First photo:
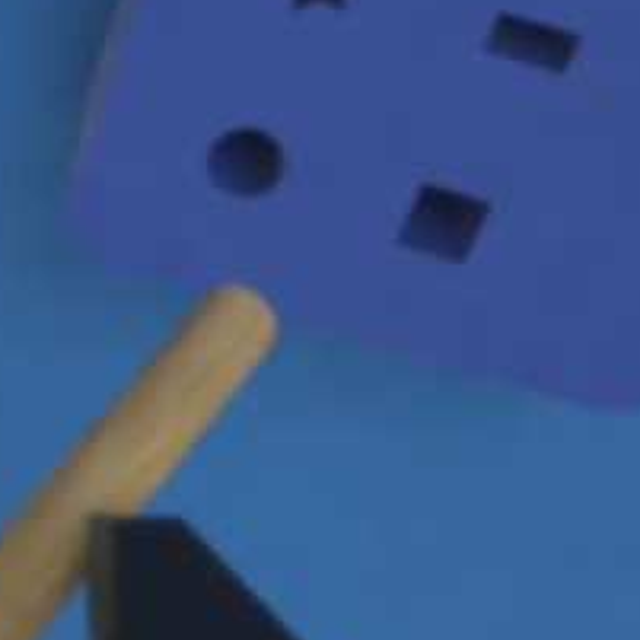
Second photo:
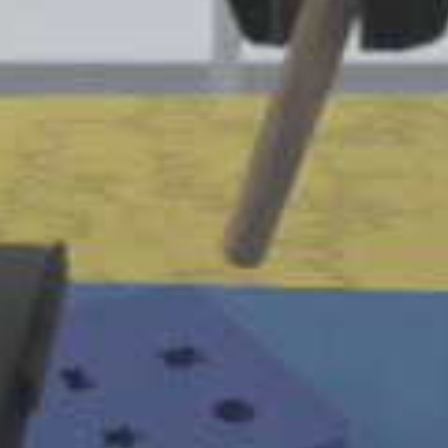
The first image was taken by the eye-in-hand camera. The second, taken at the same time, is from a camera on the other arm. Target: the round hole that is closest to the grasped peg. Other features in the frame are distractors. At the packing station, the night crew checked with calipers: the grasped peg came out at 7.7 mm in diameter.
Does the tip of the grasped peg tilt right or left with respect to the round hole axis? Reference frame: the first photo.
right

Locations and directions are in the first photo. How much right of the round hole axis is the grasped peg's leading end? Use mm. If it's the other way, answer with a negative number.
-0.3

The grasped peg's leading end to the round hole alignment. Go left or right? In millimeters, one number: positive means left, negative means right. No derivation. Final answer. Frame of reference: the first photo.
-0.3

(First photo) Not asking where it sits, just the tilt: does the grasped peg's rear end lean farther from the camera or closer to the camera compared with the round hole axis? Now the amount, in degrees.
2.1 degrees closer

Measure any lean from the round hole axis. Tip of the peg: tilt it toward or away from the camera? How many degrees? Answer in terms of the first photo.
Toward, 2.1°

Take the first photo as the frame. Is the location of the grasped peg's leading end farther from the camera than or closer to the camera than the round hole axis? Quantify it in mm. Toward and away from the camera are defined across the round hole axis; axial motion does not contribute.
0.0 mm
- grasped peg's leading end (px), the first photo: (236, 322)
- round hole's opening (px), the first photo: (245, 164)
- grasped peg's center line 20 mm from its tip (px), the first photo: (144, 433)
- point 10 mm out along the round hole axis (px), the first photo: (243, 213)
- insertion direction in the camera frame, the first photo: [0.11, -0.65, 0.75]
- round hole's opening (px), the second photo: (235, 409)
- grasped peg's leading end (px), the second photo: (241, 252)
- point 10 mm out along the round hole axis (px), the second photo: (236, 359)
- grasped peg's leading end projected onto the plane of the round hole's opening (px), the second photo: (236, 410)
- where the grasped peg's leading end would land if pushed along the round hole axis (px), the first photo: (242, 164)

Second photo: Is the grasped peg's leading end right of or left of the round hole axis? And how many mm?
0.2 mm right
